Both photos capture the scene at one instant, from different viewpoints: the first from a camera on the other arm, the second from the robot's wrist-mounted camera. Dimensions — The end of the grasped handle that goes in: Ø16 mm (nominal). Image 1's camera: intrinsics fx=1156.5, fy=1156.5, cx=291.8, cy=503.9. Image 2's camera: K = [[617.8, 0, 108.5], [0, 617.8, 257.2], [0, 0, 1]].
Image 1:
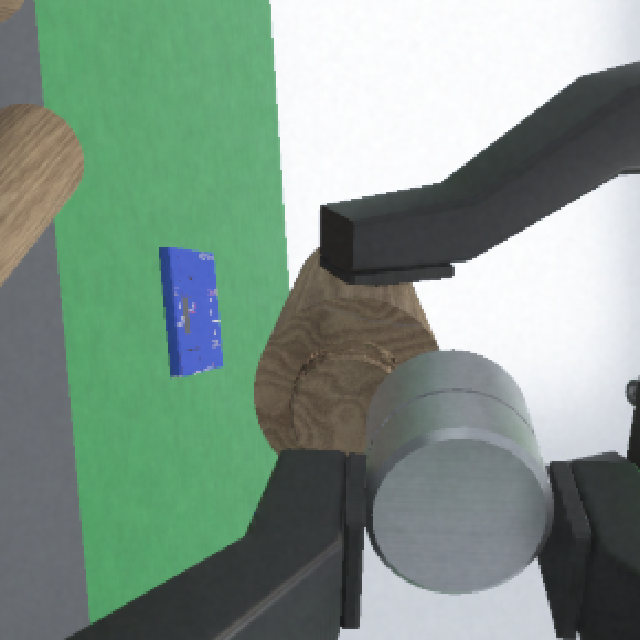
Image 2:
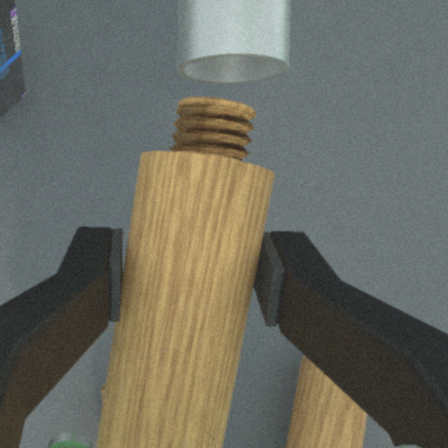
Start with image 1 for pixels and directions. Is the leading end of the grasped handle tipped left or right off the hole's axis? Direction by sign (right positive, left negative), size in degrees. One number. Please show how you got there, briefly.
Leading end at [351, 416]
50 mm back along its center line: [352, 340]
If it were straight, that would be at [358, 298]
The difference has a component of 7.7 px left
At about 6.08 px/mm, that's 7.7 / 6.08 = 1.3 mm
Its rear end leans asin(1.3 / 50) = 1° that way, so its leading end points right
So: 1
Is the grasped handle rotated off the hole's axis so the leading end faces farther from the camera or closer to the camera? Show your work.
Leading end at [351, 416]
50 mm back along its center line: [352, 340]
If it were straight, that would be at [358, 298]
The difference has a component of 40.7 px farther from the camera
At about 5.84 px/mm, that's 40.7 / 5.84 = 7.0 mm
Its rear end leans asin(7.0 / 50) = 8° that way, so its leading end points closer to the camera
So: Closer
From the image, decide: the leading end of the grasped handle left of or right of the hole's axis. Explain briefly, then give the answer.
Leading end at [351, 416], hole at [447, 425]
Gap along the axis ≈ 3.9 mm
Pushed straight in, it lands at [350, 429]
Its miss has a component of 96.8 px left
Scale that way ≈ 8.25 px/mm
Offset = 96.8 / 8.25 = 11.7 mm
So: Left
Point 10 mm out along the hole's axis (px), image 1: [443, 394]
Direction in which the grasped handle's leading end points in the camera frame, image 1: [-0.05, 0.33, -0.94]
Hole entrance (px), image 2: [231, 70]
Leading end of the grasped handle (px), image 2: [216, 106]
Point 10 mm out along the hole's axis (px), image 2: [230, 126]
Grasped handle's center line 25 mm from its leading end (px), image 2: [195, 231]
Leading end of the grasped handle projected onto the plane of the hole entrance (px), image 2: [217, 86]
